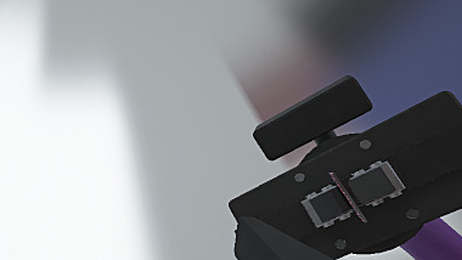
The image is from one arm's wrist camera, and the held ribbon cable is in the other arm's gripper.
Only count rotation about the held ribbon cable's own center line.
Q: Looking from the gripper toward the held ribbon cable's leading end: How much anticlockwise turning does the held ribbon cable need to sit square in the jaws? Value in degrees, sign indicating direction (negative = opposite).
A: 2
